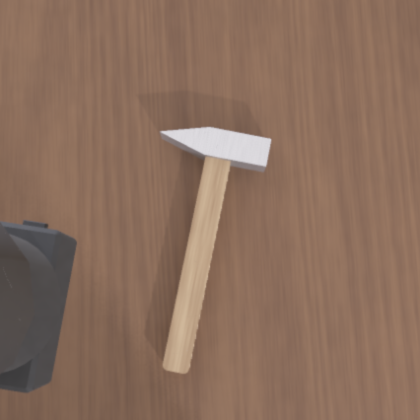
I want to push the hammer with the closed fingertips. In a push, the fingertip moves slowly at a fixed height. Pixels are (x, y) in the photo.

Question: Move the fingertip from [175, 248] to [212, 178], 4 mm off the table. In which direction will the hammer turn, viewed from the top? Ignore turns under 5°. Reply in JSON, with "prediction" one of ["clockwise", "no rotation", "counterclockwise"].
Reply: {"prediction": "counterclockwise"}
